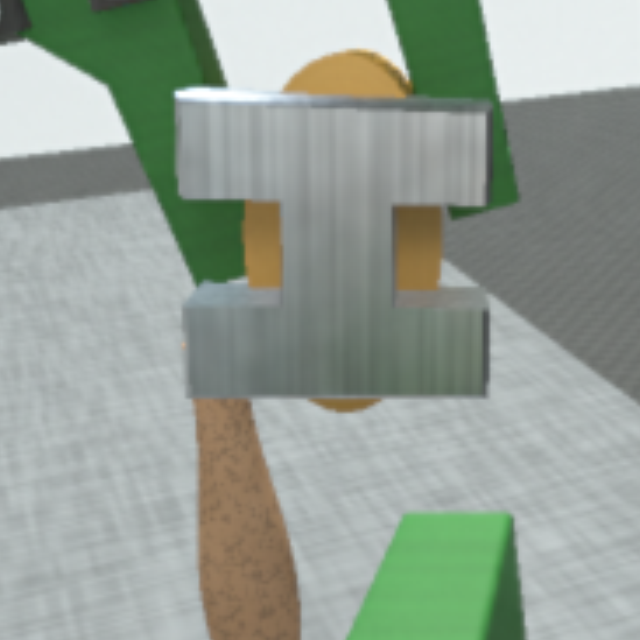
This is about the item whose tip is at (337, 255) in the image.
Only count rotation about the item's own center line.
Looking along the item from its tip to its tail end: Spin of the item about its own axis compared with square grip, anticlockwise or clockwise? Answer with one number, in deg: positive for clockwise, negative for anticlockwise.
17
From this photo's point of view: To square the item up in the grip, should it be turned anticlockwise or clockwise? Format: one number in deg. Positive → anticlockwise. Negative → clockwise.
17
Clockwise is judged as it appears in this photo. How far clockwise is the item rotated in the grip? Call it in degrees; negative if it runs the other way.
17
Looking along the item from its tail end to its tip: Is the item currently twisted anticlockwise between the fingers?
yes
